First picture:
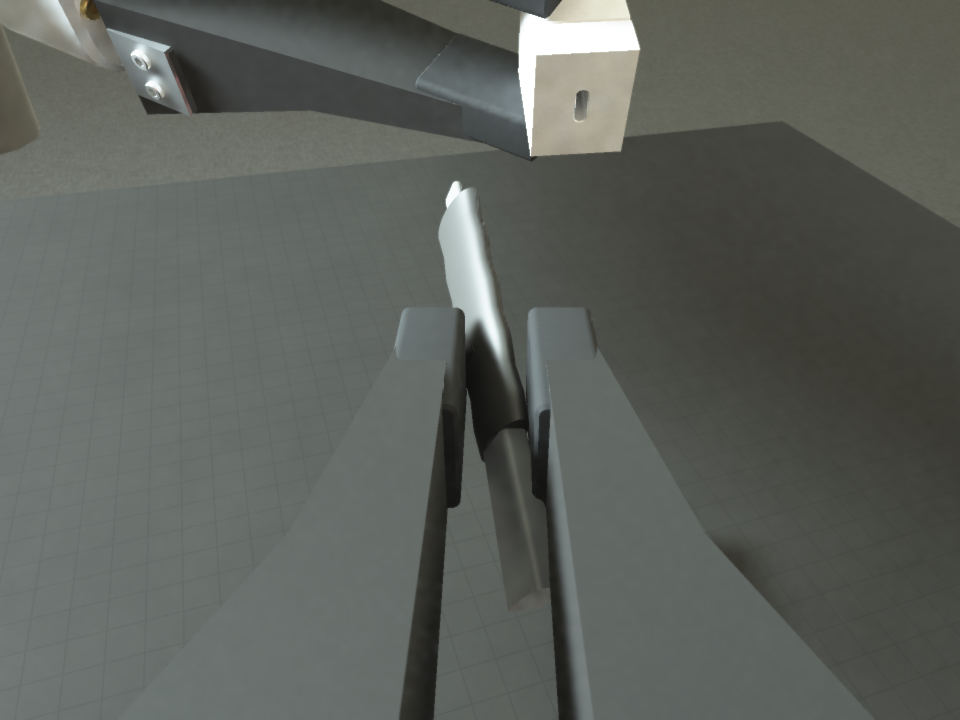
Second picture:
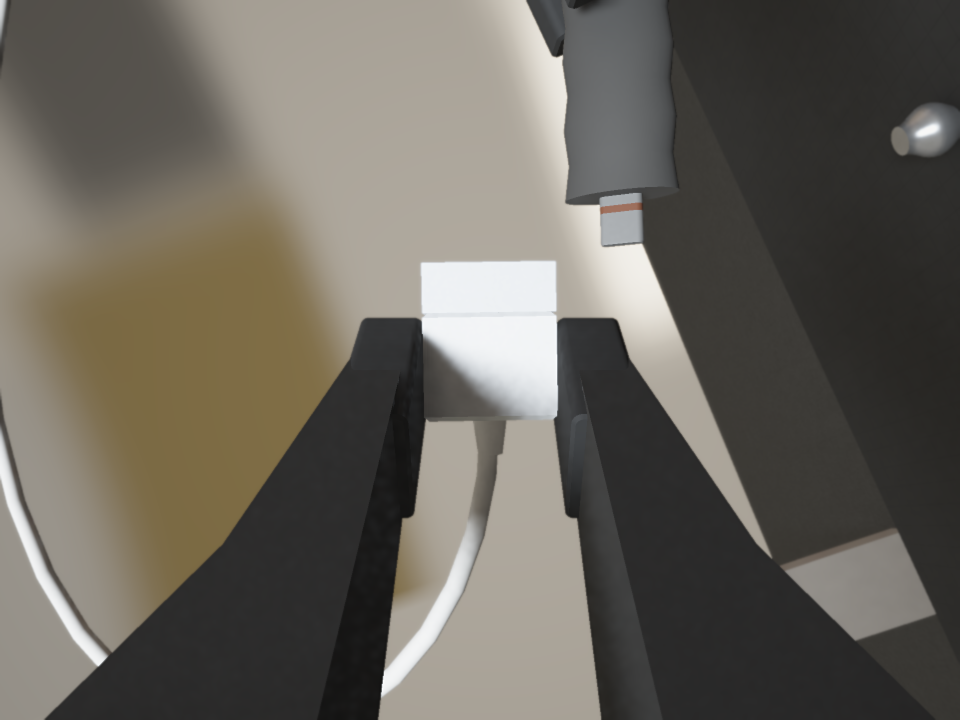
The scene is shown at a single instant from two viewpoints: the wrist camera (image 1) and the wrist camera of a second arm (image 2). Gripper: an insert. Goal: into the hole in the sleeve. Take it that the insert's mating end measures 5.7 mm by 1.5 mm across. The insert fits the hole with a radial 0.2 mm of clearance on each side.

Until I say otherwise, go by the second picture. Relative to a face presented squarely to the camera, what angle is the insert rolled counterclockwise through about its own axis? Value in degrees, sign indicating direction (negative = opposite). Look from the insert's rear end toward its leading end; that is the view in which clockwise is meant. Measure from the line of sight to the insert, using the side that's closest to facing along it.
-10

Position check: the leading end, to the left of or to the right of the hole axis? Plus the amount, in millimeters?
19.6 mm right

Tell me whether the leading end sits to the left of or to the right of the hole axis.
right

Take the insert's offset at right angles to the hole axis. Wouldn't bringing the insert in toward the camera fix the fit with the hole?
No

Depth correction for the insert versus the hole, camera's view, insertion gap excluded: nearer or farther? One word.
farther

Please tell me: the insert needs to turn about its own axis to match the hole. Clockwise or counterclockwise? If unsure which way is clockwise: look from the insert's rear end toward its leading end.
counterclockwise

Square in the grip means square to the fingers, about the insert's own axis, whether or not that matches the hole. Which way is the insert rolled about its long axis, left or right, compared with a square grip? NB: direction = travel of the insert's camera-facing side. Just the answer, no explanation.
left

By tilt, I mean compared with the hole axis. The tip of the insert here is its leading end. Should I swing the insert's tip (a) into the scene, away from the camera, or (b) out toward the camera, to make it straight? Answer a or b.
a

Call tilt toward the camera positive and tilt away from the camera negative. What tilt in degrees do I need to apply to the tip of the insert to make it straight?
-6°

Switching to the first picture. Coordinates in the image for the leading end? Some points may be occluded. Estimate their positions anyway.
(453, 192)

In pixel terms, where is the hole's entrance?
(581, 106)

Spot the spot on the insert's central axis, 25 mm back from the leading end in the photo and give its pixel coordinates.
(475, 300)

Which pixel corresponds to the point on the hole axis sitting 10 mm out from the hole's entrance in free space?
(590, 148)

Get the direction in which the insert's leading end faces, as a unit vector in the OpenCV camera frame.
[-0.17, -0.84, 0.52]

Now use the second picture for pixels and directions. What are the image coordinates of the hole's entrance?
(487, 268)

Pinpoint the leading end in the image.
(622, 244)

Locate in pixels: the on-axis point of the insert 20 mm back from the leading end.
(617, 99)

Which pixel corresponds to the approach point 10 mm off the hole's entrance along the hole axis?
(486, 206)

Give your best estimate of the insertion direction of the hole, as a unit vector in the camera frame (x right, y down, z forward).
[0.02, 1.00, 0.01]

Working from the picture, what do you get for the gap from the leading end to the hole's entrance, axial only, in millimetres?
0.3

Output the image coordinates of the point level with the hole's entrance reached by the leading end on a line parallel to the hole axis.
(622, 246)

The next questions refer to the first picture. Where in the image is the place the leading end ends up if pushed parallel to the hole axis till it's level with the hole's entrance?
(453, 190)

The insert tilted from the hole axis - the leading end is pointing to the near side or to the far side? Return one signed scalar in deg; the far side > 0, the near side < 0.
-1
